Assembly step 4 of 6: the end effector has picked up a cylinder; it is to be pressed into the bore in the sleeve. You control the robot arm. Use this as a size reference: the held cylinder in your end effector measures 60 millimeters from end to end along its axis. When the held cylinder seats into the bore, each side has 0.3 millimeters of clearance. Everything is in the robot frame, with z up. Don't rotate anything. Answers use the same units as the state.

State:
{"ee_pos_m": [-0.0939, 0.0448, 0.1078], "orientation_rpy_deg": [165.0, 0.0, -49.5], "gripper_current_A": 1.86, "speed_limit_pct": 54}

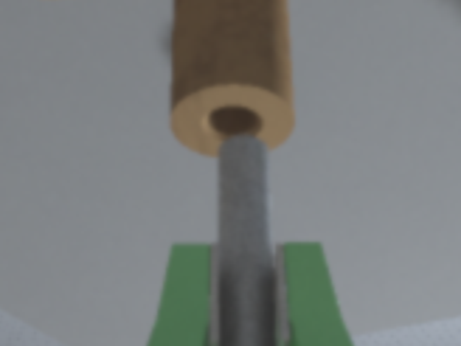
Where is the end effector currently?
[-0.0939, 0.0448, 0.1078]
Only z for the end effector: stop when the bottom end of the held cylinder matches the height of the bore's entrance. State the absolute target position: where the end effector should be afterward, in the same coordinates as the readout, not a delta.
[-0.0939, 0.0448, 0.0997]
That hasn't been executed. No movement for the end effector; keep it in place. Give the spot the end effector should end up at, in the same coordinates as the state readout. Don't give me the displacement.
[-0.0939, 0.0448, 0.1078]
